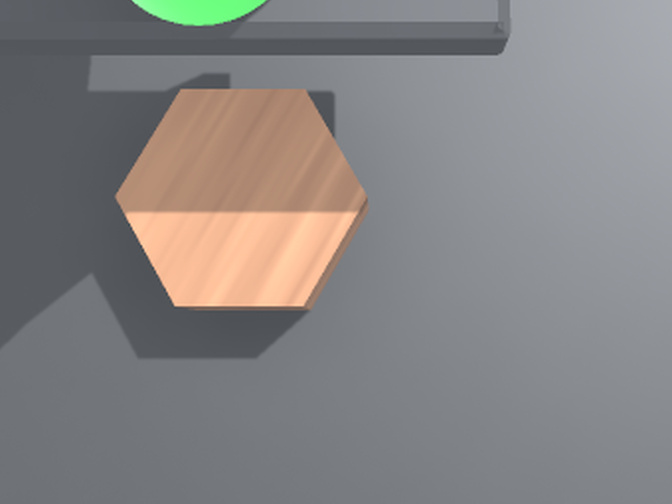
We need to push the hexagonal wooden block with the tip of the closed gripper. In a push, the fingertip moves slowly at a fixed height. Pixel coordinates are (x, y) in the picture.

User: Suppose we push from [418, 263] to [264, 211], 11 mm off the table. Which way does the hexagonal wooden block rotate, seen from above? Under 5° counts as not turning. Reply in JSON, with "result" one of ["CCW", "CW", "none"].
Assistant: {"result": "none"}
